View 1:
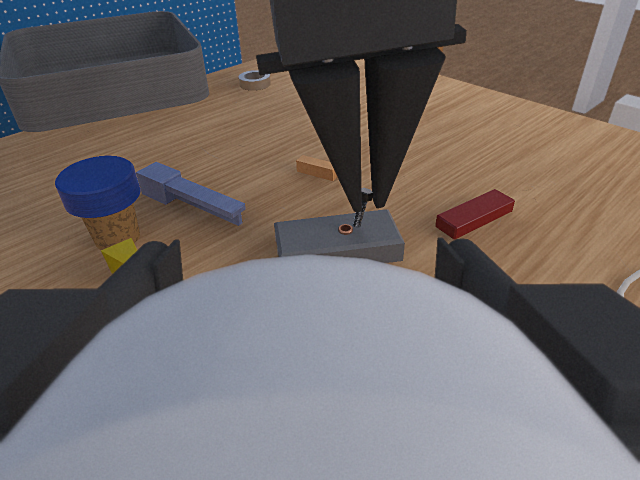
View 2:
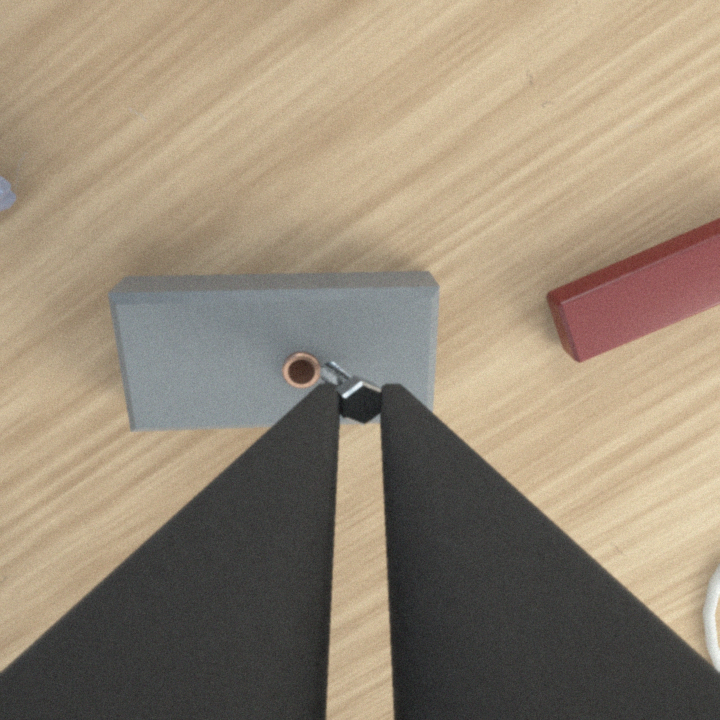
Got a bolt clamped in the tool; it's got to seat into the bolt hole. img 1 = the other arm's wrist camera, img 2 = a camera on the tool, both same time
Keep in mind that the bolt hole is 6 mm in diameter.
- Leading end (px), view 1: (356, 225)
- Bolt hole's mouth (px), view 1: (345, 228)
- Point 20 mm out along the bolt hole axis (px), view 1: (345, 198)
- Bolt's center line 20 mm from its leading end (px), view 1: (365, 194)
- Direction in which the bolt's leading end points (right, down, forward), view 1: [-0.21, 0.86, 0.47]
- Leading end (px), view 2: (329, 372)
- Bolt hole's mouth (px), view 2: (301, 372)
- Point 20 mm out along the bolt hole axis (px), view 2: (299, 414)
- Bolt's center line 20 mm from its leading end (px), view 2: (359, 401)
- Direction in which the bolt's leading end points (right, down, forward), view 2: [-0.33, -0.26, 0.91]
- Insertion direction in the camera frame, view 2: [-0.07, -0.39, 0.92]
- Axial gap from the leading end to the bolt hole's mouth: 1 mm
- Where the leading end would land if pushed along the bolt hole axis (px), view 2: (329, 370)
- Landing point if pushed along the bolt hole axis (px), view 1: (356, 226)

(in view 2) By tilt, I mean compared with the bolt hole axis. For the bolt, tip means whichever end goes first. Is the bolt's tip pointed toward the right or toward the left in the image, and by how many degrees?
Toward the left, 15°

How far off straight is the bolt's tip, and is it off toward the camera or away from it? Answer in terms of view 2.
7°, away from the camera

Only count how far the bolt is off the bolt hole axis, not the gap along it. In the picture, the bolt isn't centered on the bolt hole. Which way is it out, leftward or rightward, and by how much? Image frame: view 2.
Rightward, 6 mm

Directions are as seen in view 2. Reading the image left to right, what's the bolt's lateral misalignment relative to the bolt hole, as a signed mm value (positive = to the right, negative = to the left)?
+6 mm
